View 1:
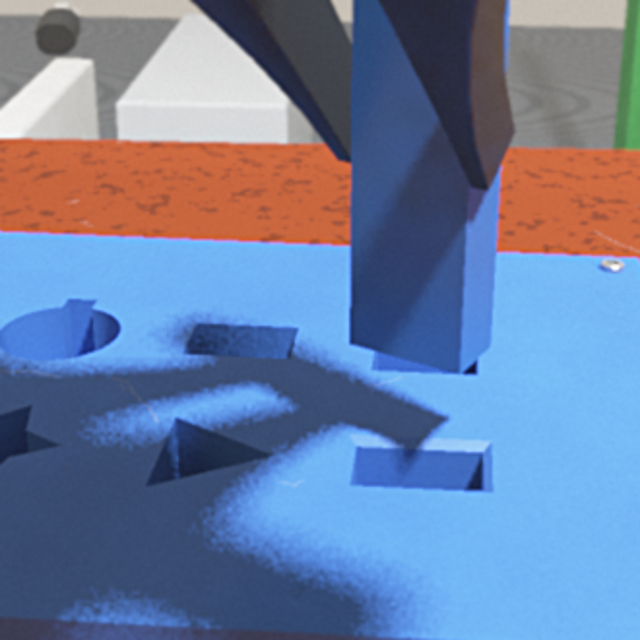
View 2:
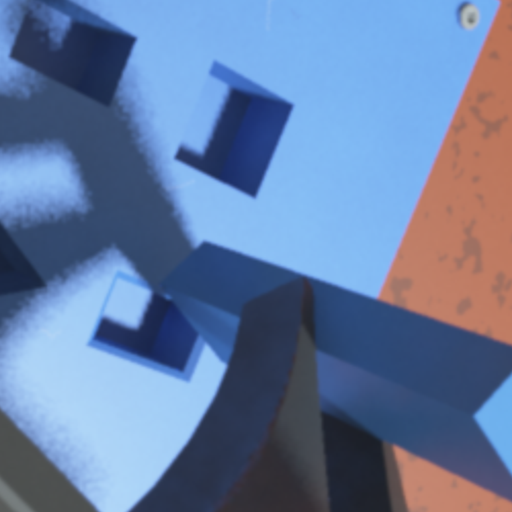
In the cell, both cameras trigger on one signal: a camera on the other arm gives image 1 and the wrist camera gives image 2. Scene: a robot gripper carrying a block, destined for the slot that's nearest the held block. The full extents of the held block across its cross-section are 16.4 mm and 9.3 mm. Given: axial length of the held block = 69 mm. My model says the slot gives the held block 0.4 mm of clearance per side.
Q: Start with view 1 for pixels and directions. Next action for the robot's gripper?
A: Twist the block 26.0 degrees anticlockwise, as seen from its tail end. Move the block 7.2 mm nearer to the camera. Then guide it straight in.
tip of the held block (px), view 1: [420, 345]
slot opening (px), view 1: [418, 462]
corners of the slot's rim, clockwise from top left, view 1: [356, 439], [483, 445], [484, 487], [349, 480]
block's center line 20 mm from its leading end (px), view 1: [424, 204]
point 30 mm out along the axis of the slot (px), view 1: [425, 251]
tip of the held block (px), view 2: [212, 301]
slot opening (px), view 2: [154, 328]
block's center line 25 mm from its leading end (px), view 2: [305, 340]
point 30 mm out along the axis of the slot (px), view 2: [253, 375]
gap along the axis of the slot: 13.5 mm
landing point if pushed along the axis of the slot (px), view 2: [169, 284]
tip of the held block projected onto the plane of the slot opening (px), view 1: [417, 433]
